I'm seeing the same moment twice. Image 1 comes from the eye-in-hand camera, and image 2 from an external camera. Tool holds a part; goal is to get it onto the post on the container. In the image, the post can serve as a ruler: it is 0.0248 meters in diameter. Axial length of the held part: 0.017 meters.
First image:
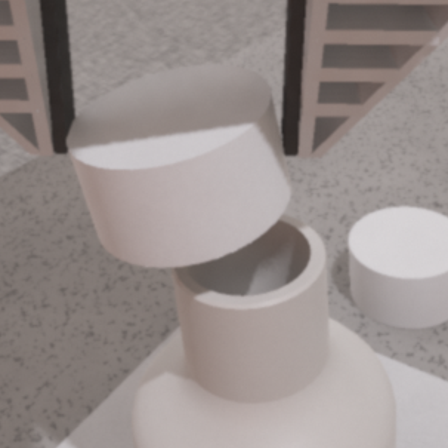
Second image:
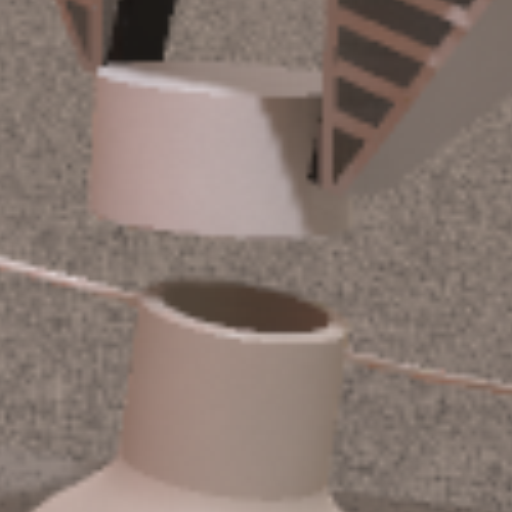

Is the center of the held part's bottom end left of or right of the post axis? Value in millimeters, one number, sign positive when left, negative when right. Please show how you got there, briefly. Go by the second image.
Lower end at (220, 218), post at (245, 308)
Gap along the axis ≈ 8.7 mm
Pushed straight on, it lands at (210, 288)
Its miss has a component of 37.4 px left
Scale that way ≈ 8.49 px/mm
Offset = 37.4 / 8.49 = 4.4 mm
Final answer: 4.4

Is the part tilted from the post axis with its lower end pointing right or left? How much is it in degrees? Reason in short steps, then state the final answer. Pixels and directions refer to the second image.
Lower end at (220, 218)
10 mm back along its center line: (224, 134)
If it were straight, that would be at (231, 136)
The difference has a component of 7.4 px left
At about 8.47 px/mm, that's 7.4 / 8.47 = 0.9 mm
Its tail end leans asin(0.9 / 10) = 5° that way, so its lower end points right
Final answer: 5 degrees right

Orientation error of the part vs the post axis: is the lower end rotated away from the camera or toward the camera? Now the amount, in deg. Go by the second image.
5 degrees toward

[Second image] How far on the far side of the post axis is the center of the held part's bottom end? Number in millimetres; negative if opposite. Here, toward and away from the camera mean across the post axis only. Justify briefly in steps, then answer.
The second image: lower end at (220, 218), post at (245, 308)
The first image: lower end at (194, 204), post at (247, 253)
Let g be the gap along the axis, d the offset away from the second image's camera, and s the offset to the right in the second image
s ≈ -4.4 mm
In the second image it looks 10.1 mm out along the axis: 0.97 g + 0.25 d = 10.1
In the first image it looks -7.6 mm across the axis (right is positive): -0.62 d + 0.78 s = -7.6
Solving: g = 8.7 mm, d = 6.7 mm
Final answer: 6.7
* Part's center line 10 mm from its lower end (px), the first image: (179, 150)
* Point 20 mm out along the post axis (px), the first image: (236, 145)
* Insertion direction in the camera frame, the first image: [0.09, 0.90, 0.43]
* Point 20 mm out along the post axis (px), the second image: (268, 143)
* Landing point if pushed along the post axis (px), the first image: (199, 248)

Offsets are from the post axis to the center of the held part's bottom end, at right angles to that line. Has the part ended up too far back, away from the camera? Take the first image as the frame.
Yes
